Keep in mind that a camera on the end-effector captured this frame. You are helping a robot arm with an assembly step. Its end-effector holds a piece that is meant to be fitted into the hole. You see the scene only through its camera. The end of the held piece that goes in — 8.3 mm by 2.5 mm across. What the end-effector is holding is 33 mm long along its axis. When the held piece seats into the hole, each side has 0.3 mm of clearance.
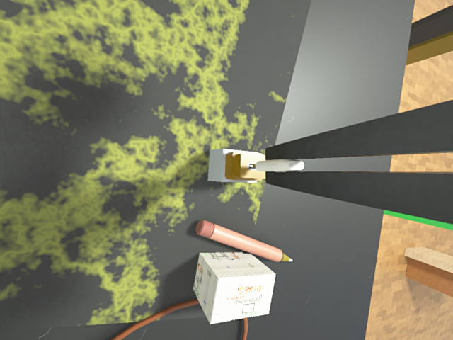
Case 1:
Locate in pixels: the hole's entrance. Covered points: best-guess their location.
(254,166)

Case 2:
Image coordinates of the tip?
(257,166)

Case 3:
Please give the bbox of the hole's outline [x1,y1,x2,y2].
[249, 163, 260, 168]

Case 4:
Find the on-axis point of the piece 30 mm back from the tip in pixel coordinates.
(291,165)

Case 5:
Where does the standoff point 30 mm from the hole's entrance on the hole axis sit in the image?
(286,165)

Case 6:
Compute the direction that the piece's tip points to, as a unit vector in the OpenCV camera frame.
[-0.42, -0.01, 0.91]

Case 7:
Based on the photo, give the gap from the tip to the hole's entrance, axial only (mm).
7 mm

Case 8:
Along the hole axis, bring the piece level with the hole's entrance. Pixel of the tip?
(252,166)

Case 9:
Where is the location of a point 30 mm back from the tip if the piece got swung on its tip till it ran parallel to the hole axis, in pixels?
(292,165)

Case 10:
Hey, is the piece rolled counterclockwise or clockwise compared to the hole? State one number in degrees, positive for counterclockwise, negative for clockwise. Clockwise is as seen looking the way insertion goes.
+4

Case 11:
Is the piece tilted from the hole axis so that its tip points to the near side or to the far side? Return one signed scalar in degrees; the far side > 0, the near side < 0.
+1

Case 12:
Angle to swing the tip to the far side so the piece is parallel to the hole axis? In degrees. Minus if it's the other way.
-1

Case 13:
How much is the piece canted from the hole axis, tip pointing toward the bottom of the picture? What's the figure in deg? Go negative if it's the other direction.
0
